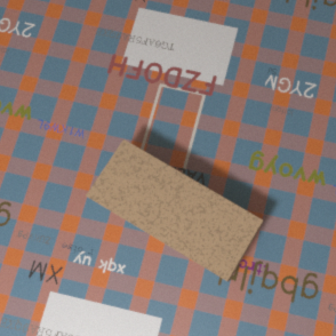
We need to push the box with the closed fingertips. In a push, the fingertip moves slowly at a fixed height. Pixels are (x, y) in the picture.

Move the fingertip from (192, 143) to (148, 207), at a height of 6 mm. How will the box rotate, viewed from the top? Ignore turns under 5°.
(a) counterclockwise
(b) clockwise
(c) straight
a
